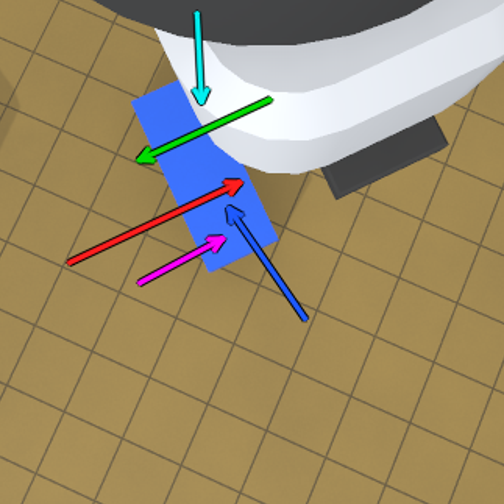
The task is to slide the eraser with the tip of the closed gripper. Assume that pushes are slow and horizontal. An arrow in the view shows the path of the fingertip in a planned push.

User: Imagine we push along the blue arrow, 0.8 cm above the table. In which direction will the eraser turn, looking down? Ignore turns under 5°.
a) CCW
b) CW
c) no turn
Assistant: c
